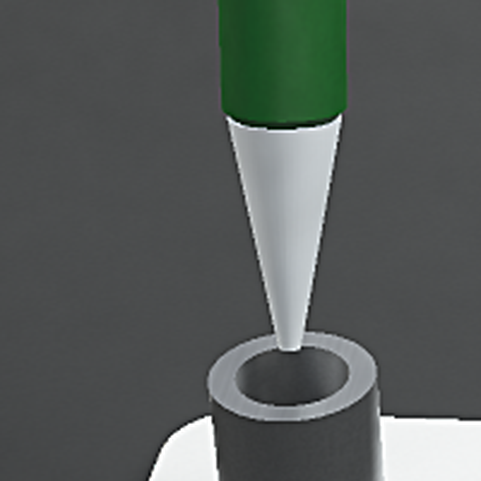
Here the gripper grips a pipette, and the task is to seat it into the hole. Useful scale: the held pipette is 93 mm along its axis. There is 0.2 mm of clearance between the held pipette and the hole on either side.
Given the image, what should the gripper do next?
Tilt the pipette's top 4 degrees left and 13 degrees towards the camera, pivoting on its lower end. Then guide it straight in.
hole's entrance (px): (292,375)
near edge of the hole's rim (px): (295,406)
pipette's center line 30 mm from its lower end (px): (283,50)
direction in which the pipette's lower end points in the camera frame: [-0.02, 0.95, 0.32]
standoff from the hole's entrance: 3.2 mm
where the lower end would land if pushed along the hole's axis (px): (292,375)
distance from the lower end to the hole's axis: 0.0 mm
